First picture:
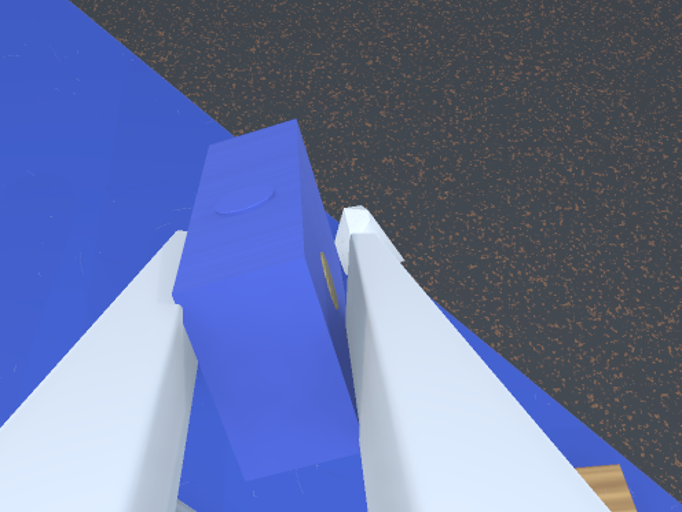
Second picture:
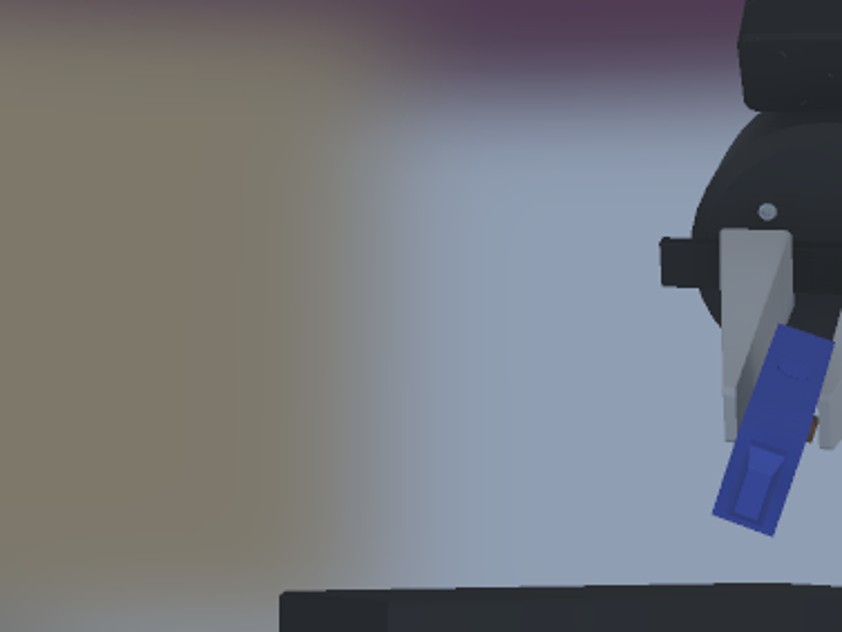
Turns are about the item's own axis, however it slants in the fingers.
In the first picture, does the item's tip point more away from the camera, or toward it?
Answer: Away
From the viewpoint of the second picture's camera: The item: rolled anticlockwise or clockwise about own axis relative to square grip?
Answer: Clockwise
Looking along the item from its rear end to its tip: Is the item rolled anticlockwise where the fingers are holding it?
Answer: Yes
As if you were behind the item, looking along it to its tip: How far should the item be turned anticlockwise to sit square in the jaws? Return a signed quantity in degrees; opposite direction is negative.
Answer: -18
